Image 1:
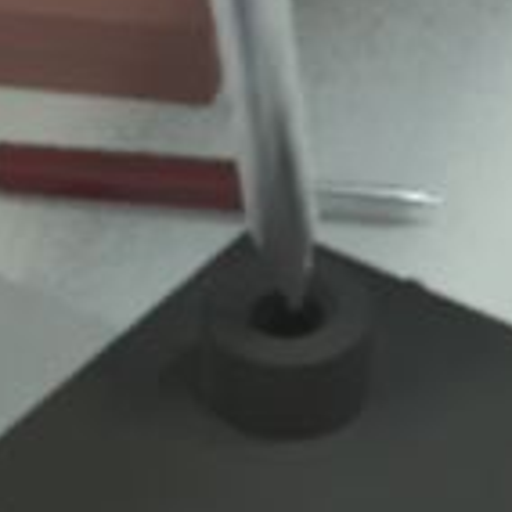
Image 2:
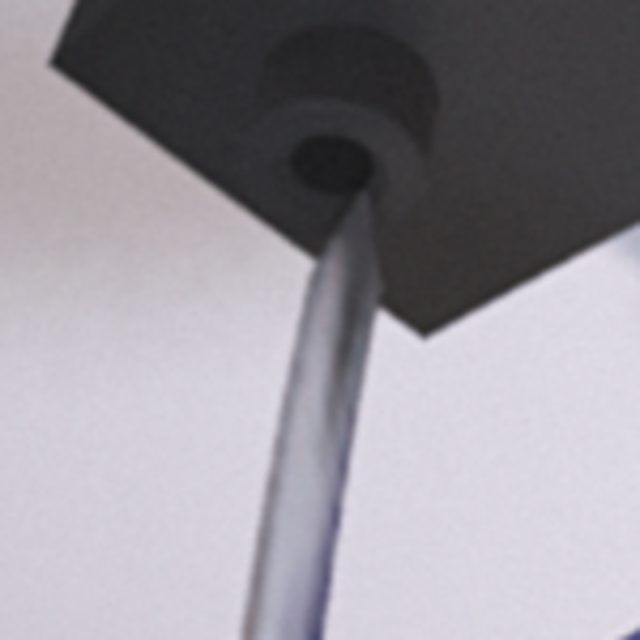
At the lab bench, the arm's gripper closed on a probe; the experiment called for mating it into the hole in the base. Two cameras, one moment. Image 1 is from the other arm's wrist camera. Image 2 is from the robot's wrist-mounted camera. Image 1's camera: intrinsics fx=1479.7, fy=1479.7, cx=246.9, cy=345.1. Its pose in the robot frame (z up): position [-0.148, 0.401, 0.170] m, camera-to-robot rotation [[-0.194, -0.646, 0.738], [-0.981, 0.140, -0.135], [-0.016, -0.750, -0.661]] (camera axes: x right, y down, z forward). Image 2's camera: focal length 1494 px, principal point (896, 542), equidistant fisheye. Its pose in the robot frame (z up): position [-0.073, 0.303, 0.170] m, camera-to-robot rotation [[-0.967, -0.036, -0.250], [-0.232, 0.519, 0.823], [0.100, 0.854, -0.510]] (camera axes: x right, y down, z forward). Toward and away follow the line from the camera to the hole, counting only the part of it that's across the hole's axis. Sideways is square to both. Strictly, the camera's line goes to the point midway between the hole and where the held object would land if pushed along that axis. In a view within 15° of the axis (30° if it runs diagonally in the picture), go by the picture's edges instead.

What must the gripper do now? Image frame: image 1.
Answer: Tilt the probe's back end 7° right, pivoting on its tip. Shift the probe 0.8 mm left and 2.7 mm to the far side. Then guide it straight in.
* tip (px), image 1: (295, 306)
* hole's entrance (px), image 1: (286, 303)
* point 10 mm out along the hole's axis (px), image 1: (286, 204)
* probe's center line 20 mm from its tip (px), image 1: (263, 86)
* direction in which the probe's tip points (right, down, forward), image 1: [0.14, 0.77, 0.63]
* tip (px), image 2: (364, 195)
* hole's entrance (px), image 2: (330, 176)
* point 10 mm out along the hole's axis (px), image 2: (310, 280)
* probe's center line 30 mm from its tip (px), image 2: (289, 582)
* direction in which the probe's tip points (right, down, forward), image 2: [-0.02, -0.90, 0.43]
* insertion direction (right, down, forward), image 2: [-0.10, -0.85, 0.51]
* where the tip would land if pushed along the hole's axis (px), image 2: (367, 176)
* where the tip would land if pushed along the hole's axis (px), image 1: (295, 325)
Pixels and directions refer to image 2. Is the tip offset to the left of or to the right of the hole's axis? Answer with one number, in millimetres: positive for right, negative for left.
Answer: 2.7
